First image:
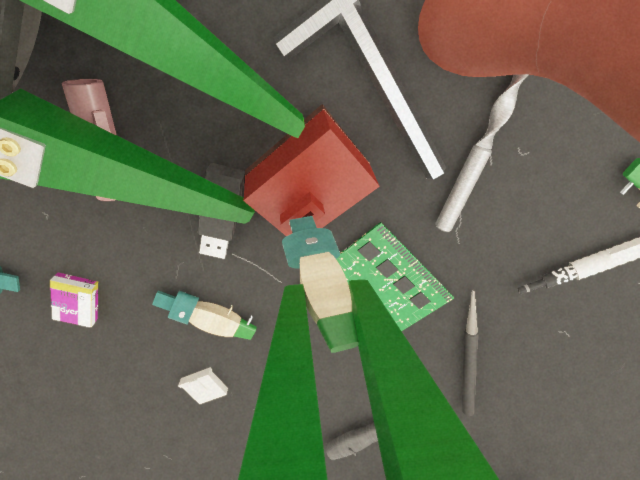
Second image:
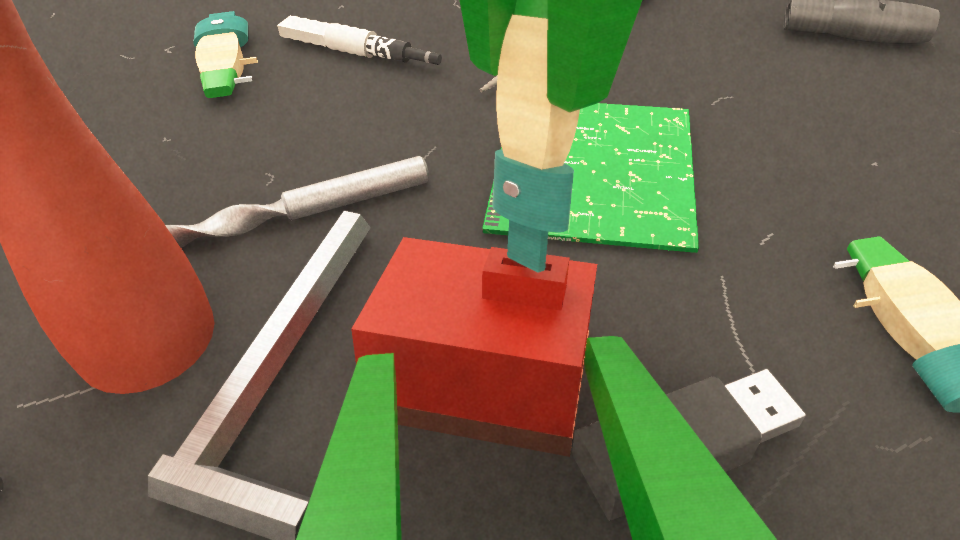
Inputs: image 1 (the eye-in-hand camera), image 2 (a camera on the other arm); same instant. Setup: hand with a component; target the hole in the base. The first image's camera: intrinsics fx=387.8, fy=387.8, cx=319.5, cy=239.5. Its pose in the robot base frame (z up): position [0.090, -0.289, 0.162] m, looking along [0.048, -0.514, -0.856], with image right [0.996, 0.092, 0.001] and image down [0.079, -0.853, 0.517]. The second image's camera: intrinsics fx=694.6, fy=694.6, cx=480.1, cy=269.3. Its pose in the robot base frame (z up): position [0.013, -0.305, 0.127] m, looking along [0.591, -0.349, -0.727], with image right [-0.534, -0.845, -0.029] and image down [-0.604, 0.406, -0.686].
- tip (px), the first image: [300, 219]
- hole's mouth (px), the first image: [302, 219]
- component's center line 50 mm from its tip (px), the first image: [339, 332]
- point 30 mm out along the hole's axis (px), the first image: [310, 273]
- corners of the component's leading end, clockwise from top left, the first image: [289, 219], [311, 215], [311, 218], [289, 222]
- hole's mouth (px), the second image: [526, 264]
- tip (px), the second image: [525, 264]
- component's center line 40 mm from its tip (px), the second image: [541, 49]
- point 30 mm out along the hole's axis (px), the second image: [535, 122]
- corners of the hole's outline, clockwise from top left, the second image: [503, 257], [552, 264], [550, 271], [500, 263]
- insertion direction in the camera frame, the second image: [-0.01, 0.80, 0.60]
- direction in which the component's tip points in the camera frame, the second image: [-0.04, 0.92, 0.40]
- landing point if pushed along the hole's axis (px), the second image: [525, 268]
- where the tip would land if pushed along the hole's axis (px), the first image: [300, 217]
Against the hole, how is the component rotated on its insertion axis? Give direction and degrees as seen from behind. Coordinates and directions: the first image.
Clockwise 40°
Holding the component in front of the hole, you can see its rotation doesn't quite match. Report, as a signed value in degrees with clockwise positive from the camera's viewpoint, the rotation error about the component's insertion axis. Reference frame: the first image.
+40 degrees
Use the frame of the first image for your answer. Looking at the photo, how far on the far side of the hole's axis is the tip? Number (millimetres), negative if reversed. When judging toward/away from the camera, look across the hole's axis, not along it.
-1
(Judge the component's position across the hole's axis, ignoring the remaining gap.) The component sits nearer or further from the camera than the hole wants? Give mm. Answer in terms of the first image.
Nearer, 1 mm.
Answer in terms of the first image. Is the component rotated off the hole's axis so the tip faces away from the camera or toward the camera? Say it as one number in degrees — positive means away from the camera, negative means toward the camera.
-10
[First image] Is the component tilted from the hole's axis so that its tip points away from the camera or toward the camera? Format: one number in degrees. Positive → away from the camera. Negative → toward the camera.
-10
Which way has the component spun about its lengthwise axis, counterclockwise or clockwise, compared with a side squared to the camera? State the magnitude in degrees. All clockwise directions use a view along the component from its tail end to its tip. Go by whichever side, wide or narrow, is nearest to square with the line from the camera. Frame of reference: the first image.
clockwise, 13°
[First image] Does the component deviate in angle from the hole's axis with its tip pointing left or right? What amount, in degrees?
left, 8°
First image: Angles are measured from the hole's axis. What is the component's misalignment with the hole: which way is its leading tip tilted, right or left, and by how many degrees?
Left, 8 degrees
